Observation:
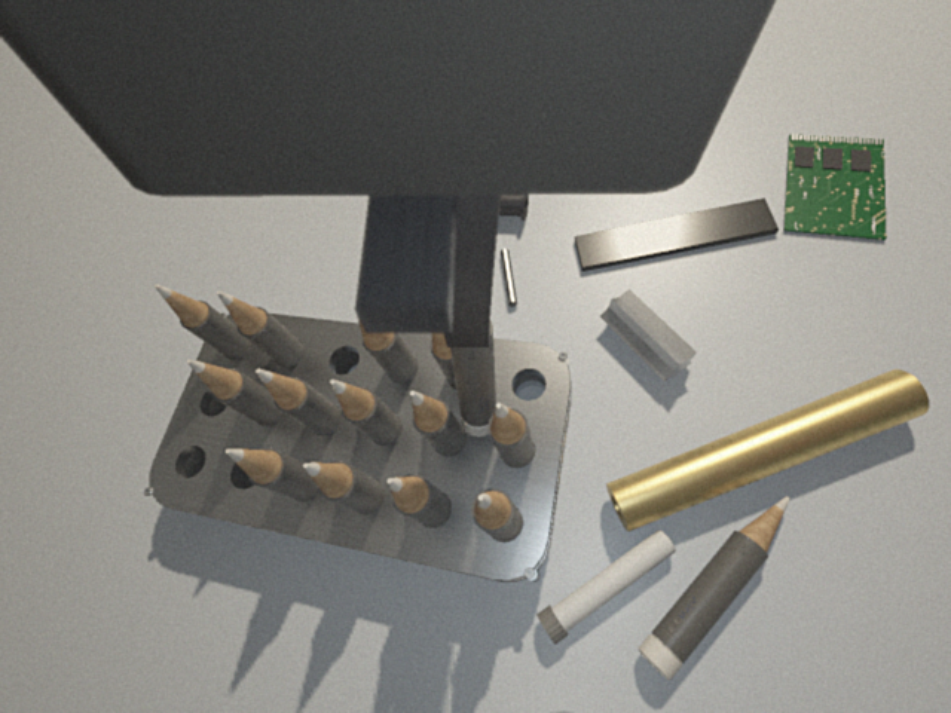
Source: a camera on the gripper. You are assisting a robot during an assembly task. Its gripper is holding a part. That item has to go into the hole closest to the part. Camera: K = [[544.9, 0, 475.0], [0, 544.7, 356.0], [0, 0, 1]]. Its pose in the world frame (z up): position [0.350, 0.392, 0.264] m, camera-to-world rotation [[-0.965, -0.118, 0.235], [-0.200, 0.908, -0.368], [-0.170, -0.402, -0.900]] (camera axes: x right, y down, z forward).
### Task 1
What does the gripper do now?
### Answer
Swing the part's back end 10.1° left and 10.1° to the near side, pivoting on its lower end. Shift the part 2.66 cm right and 1.19 cm to the far side. Then guide it straight in.
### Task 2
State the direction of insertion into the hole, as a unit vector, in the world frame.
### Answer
[0.00, 0.00, -1.00]
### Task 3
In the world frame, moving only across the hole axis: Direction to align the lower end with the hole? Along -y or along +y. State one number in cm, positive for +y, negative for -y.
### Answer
-2.35
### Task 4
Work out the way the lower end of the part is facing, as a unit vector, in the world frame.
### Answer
[0.07, 0.24, -0.97]
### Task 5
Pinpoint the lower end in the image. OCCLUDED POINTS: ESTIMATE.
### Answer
(479, 421)
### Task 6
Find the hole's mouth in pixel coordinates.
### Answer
(528, 384)
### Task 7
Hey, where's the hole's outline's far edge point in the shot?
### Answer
(522, 369)
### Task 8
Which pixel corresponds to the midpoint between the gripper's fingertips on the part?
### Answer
(469, 321)
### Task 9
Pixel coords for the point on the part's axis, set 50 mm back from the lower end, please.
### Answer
(472, 352)
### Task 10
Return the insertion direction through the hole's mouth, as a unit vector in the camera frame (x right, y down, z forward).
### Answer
[0.17, 0.40, 0.90]
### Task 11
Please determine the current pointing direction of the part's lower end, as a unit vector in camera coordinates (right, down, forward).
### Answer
[0.05, 0.60, 0.80]
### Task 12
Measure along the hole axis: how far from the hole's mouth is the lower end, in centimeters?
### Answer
0.91 cm
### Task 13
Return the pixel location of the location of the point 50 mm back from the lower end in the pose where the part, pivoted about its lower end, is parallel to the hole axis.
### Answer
(456, 380)
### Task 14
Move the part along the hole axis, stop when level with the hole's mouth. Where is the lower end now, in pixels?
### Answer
(482, 427)
